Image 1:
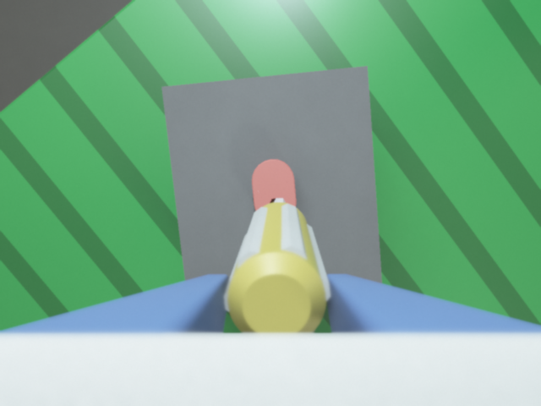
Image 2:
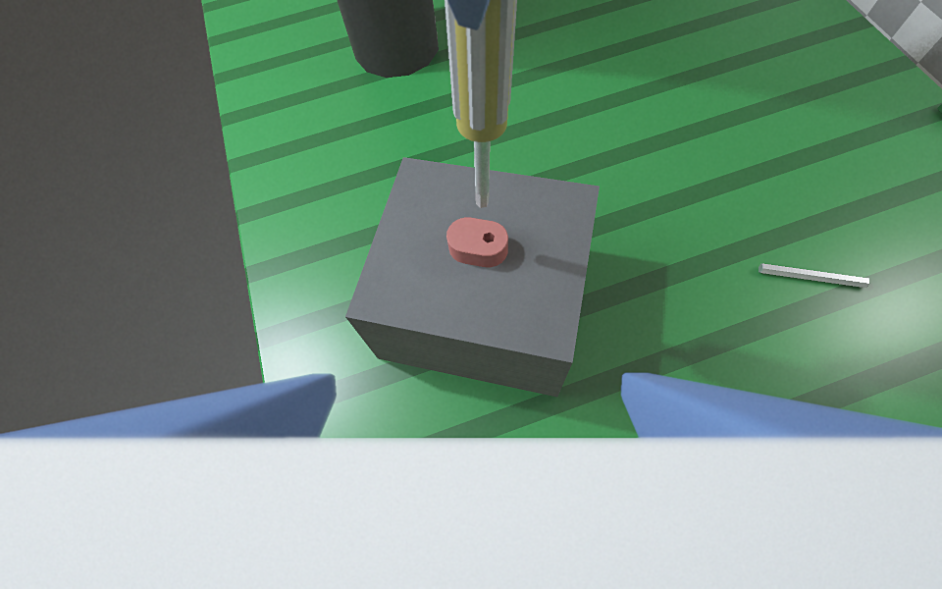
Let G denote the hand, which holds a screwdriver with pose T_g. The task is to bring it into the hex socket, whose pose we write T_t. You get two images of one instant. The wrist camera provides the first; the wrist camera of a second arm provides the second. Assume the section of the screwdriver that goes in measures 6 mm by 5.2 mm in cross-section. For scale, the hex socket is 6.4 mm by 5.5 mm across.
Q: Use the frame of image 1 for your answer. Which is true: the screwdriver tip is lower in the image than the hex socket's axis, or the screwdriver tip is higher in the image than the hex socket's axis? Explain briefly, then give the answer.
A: Tip at (279, 204), hex socket at (275, 204)
Gap along the axis ≈ 25.0 mm
Pushed straight in, it lands at (279, 198)
Its miss has a component of 6.1 px up in the image
Scale that way ≈ 2.07 px/mm
Offset = 6.1 / 2.07 = 2.9 mm
=> higher

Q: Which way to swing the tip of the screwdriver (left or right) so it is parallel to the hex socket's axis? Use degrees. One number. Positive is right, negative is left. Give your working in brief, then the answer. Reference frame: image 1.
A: Tip at (279, 204)
50 mm back along its center line: (278, 230)
If it were straight, that would be at (279, 224)
The difference has a component of 0.6 px left
At about 3.21 px/mm, that's 0.6 / 3.21 = 0.2 mm
Its tail end leans asin(0.2 / 50) = 0° that way
=> 0

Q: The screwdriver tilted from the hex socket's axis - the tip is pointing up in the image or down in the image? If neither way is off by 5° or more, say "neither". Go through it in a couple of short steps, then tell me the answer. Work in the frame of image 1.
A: Tip at (279, 204)
50 mm back along its center line: (278, 230)
If it were straight, that would be at (279, 224)
The difference has a component of 6.4 px down in the image
At about 3.17 px/mm, that's 6.4 / 3.17 = 2.0 mm
Its tail end leans asin(2.0 / 50) = 2° that way, so its tip points up in the image
=> neither
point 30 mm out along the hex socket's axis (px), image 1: (274, 213)
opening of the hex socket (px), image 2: (488, 237)
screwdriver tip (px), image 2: (482, 203)
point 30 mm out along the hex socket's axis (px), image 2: (486, 201)
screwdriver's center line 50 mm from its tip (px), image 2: (481, 122)
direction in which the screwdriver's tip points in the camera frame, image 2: [0.02, 0.41, 0.91]
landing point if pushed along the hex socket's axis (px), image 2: (484, 232)

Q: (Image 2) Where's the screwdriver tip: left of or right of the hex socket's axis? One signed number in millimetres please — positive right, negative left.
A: -2.0

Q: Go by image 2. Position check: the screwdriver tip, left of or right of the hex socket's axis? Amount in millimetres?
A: left, 2.0 mm

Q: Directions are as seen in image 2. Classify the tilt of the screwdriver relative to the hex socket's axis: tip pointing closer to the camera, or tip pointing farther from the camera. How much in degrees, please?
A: farther, 1°
